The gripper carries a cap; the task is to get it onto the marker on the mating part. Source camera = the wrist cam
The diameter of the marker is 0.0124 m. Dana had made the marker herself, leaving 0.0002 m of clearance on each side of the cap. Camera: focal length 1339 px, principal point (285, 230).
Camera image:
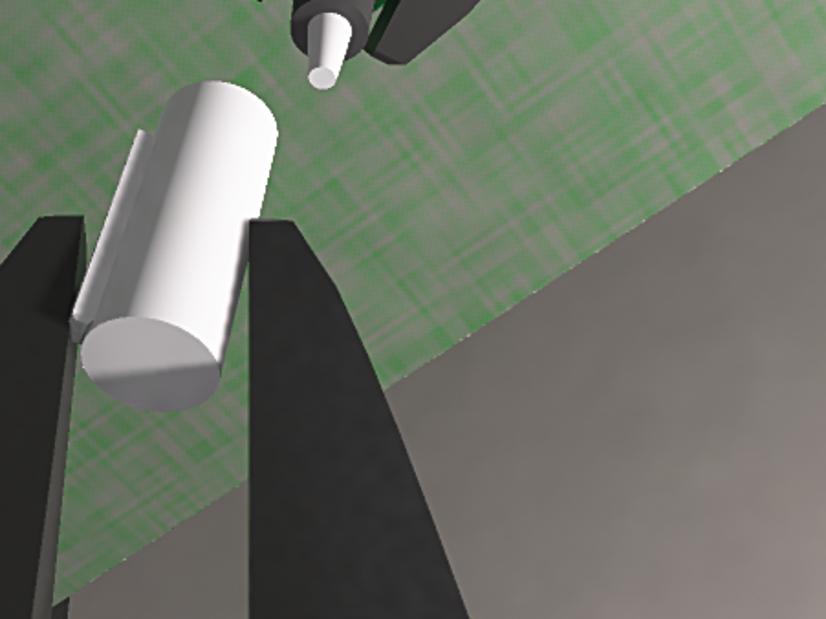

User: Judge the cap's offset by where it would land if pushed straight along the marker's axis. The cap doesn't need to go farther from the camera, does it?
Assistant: No, it doesn't.

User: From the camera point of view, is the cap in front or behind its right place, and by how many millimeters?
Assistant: Behind, 7 mm

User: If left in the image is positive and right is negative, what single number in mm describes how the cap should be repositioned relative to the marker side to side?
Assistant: -12 mm

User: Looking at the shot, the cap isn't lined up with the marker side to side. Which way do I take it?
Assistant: Right

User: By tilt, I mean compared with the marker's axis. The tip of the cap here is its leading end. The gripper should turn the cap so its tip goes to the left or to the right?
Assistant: So the tip goes to the left.

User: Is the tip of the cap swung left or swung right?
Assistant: It's swung right.
